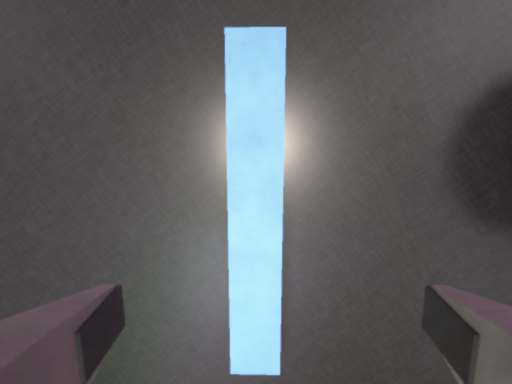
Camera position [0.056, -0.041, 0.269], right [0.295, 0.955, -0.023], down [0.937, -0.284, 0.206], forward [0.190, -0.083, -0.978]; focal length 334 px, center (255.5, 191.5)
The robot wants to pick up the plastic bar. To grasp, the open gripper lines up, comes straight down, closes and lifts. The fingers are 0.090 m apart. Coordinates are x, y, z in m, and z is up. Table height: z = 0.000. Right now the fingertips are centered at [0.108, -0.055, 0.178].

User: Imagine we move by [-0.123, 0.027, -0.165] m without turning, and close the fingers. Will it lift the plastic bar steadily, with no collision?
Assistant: No

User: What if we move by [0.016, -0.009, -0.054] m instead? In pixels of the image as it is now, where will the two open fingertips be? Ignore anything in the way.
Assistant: [165, 278] and [356, 279]
